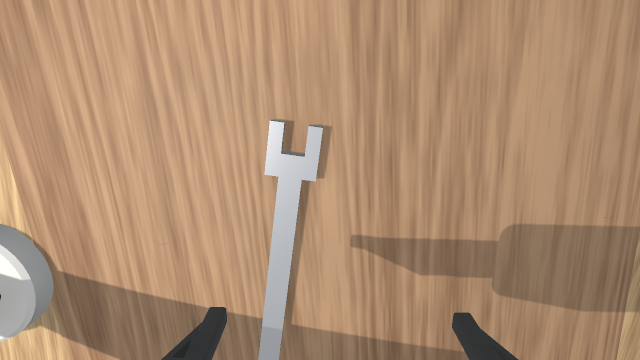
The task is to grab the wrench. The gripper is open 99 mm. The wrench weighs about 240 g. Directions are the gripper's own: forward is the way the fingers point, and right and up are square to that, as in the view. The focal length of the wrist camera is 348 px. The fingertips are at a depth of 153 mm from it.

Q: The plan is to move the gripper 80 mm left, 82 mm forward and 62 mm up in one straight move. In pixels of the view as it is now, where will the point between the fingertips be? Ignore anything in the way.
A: (208, 143)

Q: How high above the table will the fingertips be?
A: 19 mm

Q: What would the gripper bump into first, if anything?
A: Nothing

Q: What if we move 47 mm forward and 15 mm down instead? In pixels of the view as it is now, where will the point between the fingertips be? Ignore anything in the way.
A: (334, 288)
